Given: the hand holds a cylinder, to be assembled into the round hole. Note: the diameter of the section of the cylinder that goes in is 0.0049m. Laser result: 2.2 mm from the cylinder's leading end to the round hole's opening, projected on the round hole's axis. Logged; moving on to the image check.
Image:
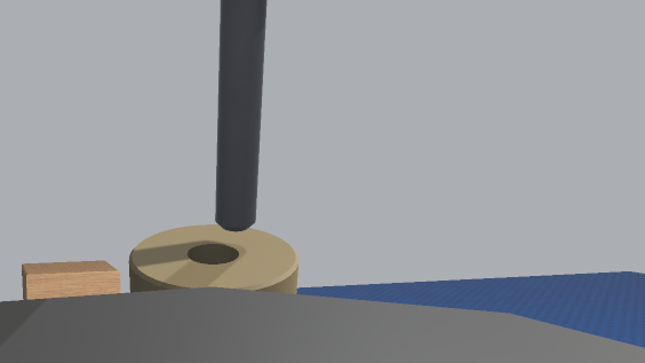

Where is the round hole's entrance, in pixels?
x=213, y=253
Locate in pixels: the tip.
x=235, y=226
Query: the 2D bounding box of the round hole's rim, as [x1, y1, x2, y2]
[187, 244, 238, 264]
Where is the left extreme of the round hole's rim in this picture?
x=187, y=253
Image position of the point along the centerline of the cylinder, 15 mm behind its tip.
x=239, y=99
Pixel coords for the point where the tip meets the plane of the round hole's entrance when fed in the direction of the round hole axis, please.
x=234, y=244
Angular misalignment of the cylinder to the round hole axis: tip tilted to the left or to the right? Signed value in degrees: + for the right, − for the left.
-0.4
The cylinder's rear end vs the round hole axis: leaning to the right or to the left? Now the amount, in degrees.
0.4° right
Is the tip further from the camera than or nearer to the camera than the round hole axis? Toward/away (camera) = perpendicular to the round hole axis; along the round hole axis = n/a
further
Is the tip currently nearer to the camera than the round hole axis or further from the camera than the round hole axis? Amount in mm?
3.1 mm further
